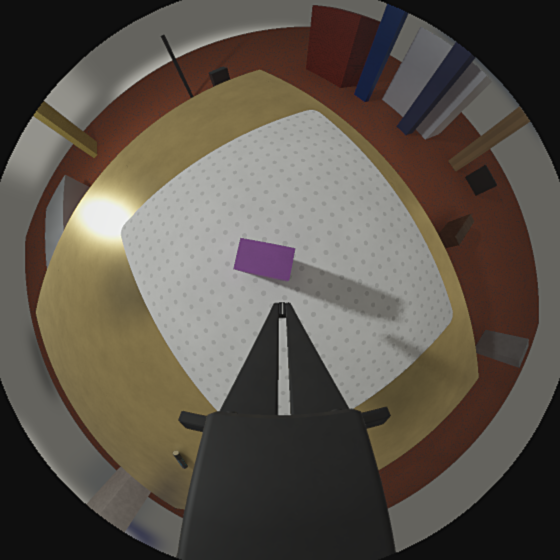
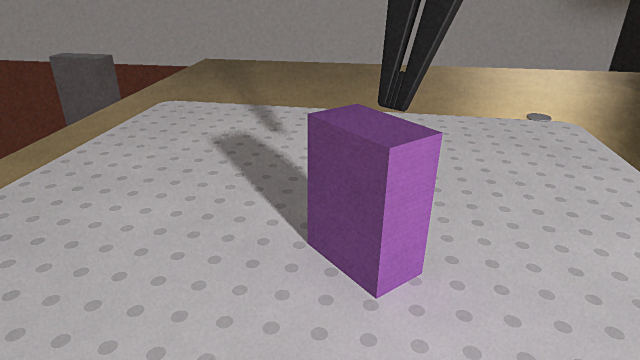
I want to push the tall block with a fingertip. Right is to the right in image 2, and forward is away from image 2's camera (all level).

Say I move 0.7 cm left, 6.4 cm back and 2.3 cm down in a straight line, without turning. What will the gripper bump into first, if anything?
The tall block
